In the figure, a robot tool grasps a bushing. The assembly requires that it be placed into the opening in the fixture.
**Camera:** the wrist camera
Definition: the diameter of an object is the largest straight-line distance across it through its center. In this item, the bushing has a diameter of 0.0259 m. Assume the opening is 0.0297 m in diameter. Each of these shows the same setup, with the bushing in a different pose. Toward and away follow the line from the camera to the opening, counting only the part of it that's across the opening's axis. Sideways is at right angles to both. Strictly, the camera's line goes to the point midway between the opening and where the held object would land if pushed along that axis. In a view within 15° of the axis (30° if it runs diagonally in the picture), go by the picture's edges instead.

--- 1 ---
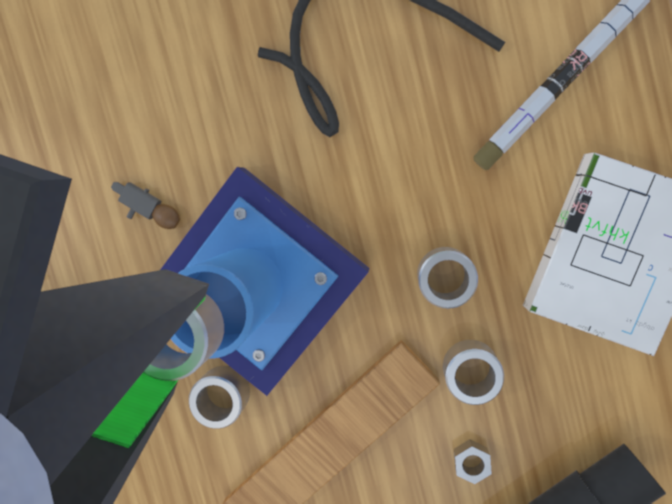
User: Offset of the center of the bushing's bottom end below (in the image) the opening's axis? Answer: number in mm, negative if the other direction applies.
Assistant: 0.0

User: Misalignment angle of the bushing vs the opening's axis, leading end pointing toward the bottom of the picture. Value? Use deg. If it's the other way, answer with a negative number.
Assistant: 0.0

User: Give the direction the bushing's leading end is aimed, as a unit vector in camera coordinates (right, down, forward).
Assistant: [0.10, -0.11, 0.99]

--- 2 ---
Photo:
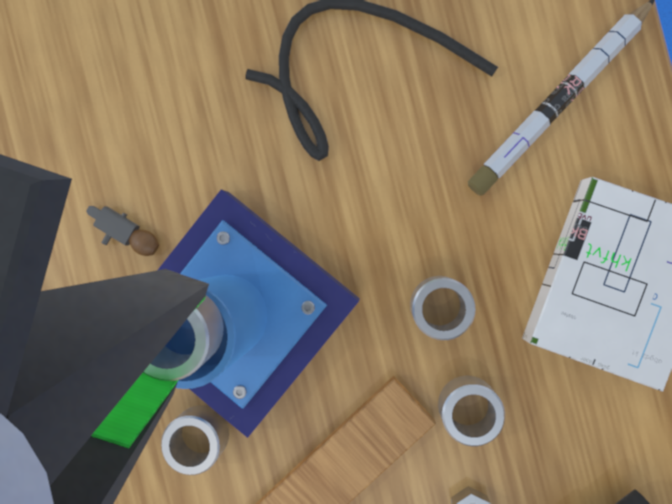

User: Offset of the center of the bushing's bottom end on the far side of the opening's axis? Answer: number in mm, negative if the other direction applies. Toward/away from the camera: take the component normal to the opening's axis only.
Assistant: -2.3

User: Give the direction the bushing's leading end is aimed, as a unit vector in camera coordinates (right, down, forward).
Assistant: [0.07, -0.08, 0.99]

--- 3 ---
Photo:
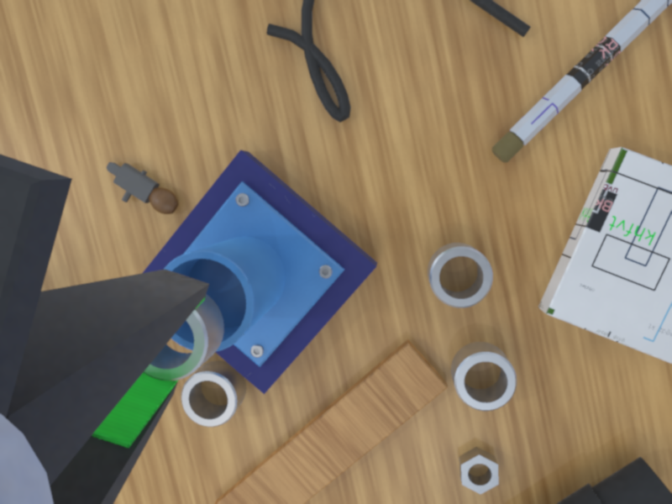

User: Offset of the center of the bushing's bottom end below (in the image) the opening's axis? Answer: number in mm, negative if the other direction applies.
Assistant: 6.5

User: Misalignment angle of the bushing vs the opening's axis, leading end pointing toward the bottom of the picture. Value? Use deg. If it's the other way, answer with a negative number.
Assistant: 0.0

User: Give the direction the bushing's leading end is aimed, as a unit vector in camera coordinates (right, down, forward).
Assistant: [0.10, -0.11, 0.99]

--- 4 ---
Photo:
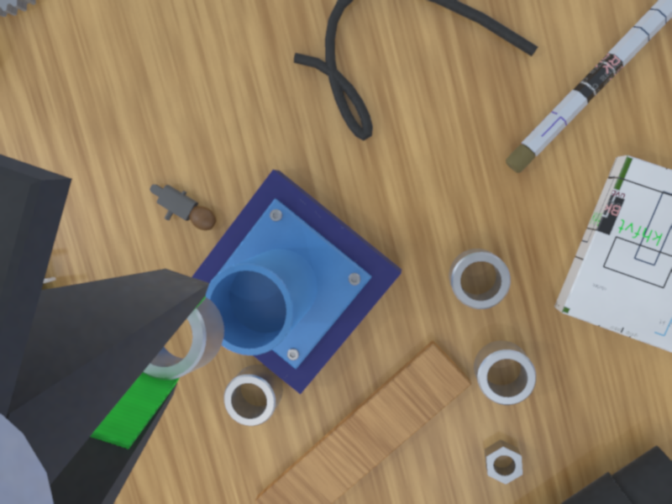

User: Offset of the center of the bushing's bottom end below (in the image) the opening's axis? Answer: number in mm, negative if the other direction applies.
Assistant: 1.2

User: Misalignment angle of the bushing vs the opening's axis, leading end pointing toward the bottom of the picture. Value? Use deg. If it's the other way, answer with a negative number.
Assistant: 7.7

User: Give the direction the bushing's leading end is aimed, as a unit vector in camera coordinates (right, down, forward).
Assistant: [0.13, 0.03, 0.99]

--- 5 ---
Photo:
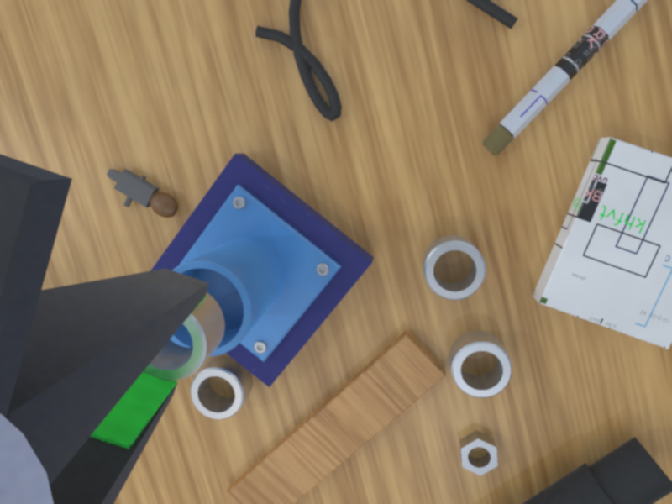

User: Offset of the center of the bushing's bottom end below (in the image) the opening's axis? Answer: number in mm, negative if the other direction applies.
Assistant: 0.0

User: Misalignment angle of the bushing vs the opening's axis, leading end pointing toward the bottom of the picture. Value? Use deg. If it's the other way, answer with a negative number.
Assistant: -5.0

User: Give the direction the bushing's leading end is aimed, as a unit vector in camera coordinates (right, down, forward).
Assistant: [0.15, -0.25, 0.96]
